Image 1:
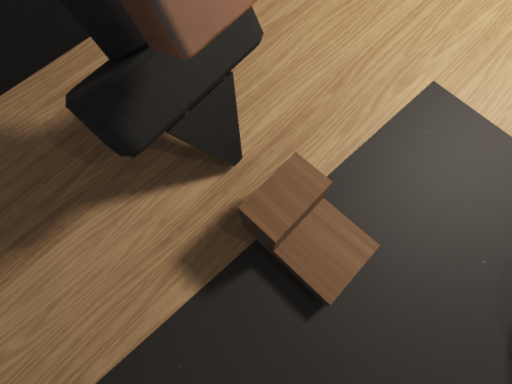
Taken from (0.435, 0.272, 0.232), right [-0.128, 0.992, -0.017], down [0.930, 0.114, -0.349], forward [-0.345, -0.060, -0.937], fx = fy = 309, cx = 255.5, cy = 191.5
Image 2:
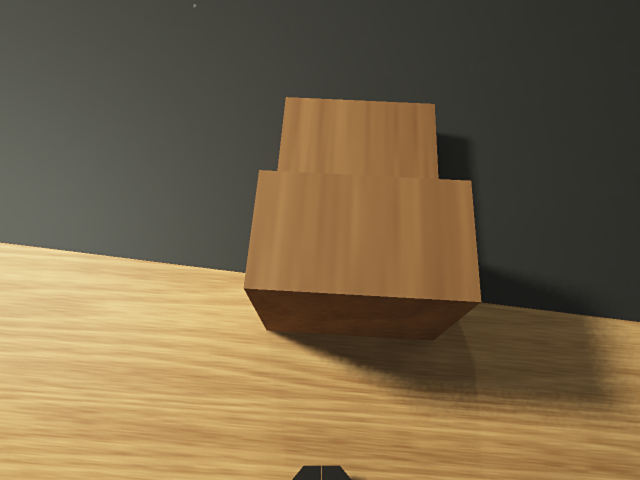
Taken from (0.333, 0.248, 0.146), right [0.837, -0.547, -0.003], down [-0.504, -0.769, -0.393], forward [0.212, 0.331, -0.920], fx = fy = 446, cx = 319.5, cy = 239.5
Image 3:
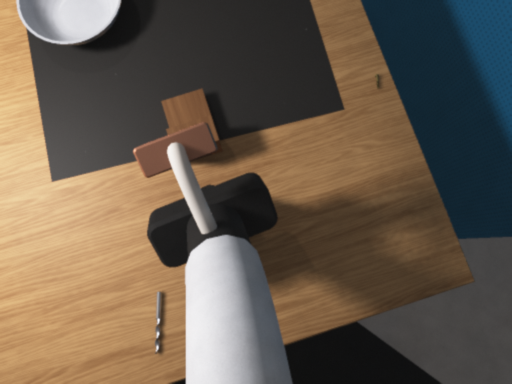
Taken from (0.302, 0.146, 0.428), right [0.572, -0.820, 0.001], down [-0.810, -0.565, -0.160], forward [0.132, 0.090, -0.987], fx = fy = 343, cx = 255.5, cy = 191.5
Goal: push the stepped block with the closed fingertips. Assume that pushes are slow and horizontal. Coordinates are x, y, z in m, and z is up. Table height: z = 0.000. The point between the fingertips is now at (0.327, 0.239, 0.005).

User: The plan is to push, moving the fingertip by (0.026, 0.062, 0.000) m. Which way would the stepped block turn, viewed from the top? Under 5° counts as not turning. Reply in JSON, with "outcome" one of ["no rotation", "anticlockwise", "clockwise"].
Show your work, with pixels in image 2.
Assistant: The push goes from (321, 473) to (285, 254).
In image 2, it goes mostly up.
The center of mass is at (356, 227). Projected to the push's height, it's at (353, 243).
The push's line passes left of the center of mass.
Pushing up, left of the center of mass, turns it clockwise.
Answer: {"outcome": "clockwise"}

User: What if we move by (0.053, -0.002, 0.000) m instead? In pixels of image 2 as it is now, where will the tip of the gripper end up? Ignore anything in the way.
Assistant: (469, 373)

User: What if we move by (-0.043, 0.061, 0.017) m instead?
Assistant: (67, 362)
